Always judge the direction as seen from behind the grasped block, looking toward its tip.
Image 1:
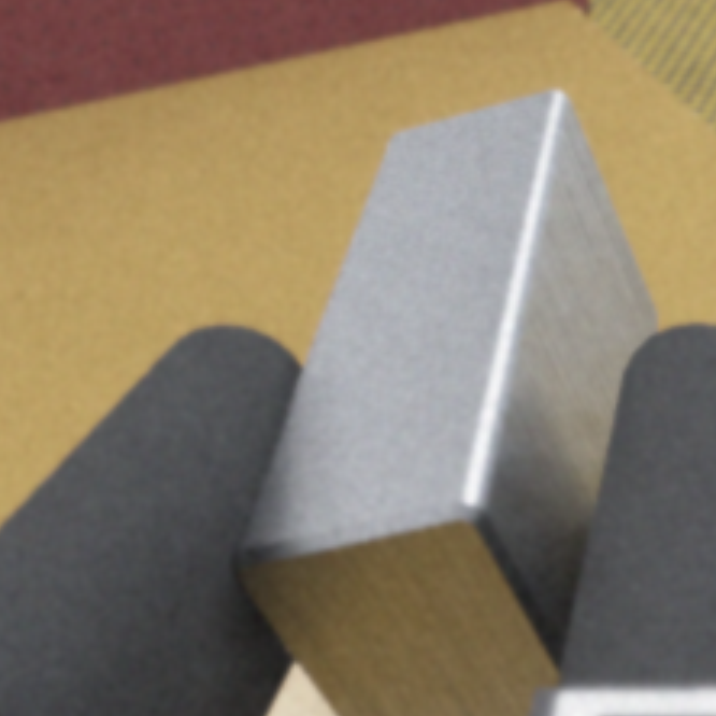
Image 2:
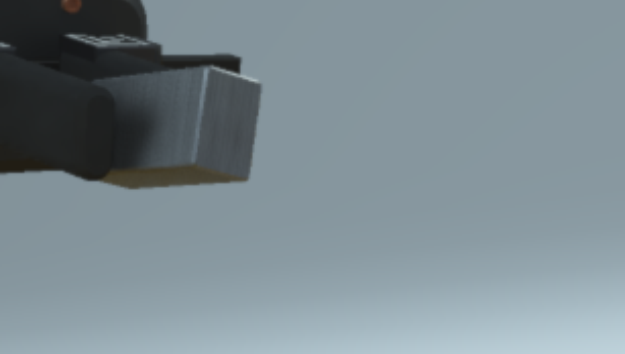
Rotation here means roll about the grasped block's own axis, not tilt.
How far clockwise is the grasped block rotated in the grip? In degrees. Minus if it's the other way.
-16
